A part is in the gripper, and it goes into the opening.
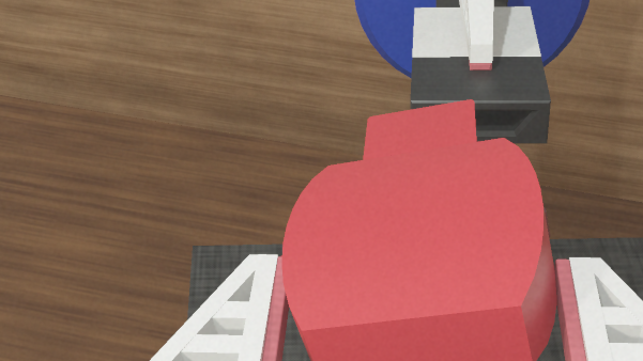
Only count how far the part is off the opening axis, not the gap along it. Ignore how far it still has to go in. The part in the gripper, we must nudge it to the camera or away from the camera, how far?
Away from the camera, 11.0 mm.

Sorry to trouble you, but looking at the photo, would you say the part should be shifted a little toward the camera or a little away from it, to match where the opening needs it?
away

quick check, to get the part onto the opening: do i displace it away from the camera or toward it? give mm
away from the camera, 11.0 mm

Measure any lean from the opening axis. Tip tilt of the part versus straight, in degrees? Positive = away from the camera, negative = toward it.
-3°

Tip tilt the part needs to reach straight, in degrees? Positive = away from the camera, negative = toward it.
+3°

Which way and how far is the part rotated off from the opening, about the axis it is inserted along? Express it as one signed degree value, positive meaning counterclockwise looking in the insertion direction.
+12°

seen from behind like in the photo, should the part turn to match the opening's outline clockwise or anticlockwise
clockwise

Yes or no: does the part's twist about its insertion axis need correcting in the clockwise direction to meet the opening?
Yes

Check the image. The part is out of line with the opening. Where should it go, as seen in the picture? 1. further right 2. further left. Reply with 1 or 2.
1
